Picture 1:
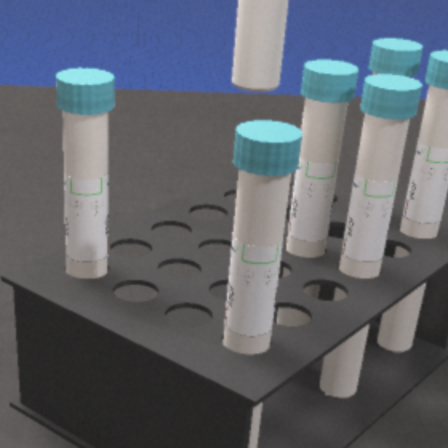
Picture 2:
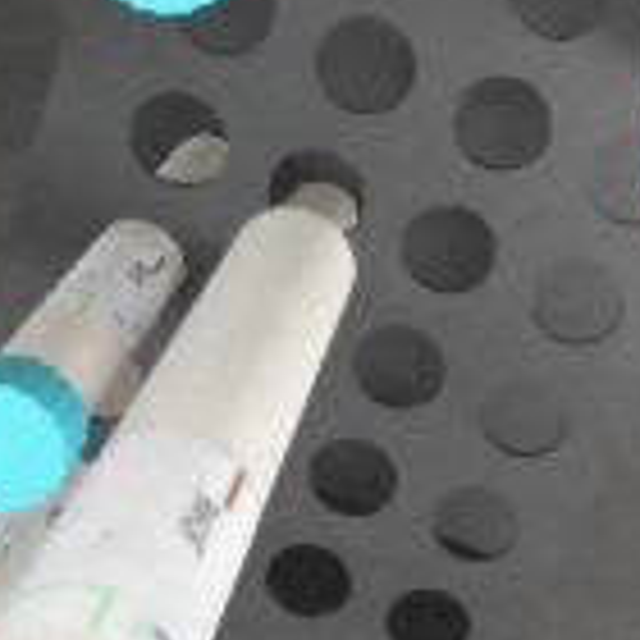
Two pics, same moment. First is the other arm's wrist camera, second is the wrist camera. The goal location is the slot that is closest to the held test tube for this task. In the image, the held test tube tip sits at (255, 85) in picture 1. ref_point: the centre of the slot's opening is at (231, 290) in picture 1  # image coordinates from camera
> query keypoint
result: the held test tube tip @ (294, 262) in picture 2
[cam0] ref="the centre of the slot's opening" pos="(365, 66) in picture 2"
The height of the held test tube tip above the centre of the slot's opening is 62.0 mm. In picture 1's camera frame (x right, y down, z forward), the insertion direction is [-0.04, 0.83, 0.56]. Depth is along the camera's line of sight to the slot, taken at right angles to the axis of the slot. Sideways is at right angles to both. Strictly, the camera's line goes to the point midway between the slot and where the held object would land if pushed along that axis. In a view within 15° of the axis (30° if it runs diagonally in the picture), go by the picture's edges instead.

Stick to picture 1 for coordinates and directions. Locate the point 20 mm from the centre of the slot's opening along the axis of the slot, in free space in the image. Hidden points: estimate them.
(237, 232)
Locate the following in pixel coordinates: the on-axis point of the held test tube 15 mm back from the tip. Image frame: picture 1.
(260, 30)
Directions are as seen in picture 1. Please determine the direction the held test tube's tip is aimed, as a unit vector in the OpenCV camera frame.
[-0.04, 0.83, 0.56]
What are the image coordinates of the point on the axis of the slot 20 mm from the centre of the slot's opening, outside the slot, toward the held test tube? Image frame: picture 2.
(345, 101)
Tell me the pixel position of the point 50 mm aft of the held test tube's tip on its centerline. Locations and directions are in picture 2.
(187, 474)
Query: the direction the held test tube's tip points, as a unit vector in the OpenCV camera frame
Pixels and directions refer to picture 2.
[0.00, -0.41, 0.91]
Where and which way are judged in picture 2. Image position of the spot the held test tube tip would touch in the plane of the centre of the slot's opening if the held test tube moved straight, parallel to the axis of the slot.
(369, 115)
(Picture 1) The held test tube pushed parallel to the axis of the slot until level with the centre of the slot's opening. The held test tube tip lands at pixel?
(236, 280)
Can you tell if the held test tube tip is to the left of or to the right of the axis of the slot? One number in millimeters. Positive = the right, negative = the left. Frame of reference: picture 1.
+1
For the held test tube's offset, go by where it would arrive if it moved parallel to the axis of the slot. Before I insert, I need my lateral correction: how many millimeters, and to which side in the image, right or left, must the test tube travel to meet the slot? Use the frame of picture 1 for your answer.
1 mm, left
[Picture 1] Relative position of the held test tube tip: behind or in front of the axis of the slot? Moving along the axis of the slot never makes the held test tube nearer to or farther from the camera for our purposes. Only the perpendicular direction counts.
behind
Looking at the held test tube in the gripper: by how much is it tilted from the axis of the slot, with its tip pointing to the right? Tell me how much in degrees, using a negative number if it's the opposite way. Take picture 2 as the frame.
0
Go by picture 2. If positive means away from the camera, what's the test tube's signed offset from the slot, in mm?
+6 mm
